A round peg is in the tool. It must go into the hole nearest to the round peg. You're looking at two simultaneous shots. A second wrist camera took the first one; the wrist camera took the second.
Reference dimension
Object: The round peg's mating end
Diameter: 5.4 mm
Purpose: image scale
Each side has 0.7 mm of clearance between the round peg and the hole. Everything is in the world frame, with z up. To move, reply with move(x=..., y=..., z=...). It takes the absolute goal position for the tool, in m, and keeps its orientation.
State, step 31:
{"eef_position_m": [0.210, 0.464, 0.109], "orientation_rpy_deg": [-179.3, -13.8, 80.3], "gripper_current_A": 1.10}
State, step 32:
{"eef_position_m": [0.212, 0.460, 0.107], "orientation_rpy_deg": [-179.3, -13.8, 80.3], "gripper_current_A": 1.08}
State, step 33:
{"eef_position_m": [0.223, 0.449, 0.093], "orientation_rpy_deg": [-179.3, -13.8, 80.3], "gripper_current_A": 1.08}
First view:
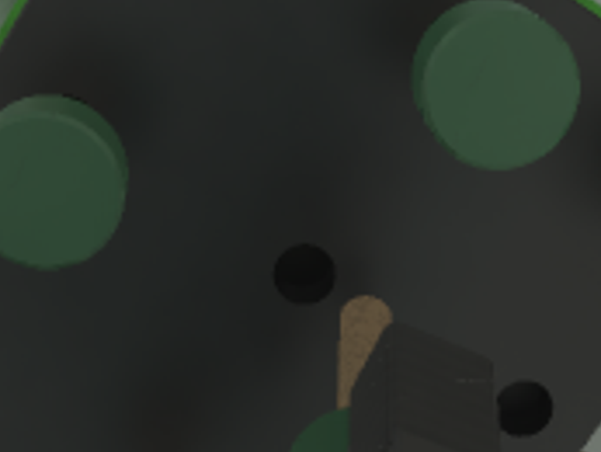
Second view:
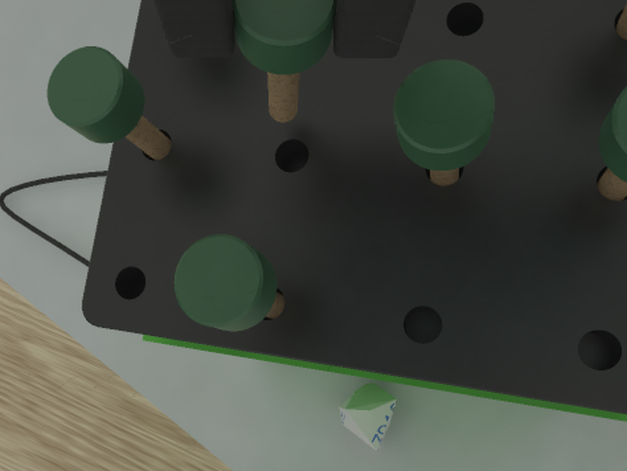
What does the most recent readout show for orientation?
[-179.3, -13.8, 80.3]
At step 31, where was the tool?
[0.210, 0.464, 0.109]
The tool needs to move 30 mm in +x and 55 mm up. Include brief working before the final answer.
Now at [0.223, 0.449, 0.093]
Move by [0.030, 0.000, 0.055]
x: 0.223 + 0.030 = 0.253
y: 0.449 + 0.000 = 0.449
z: 0.093 + 0.055 = 0.148
So: move(x=0.253, y=0.449, z=0.148)
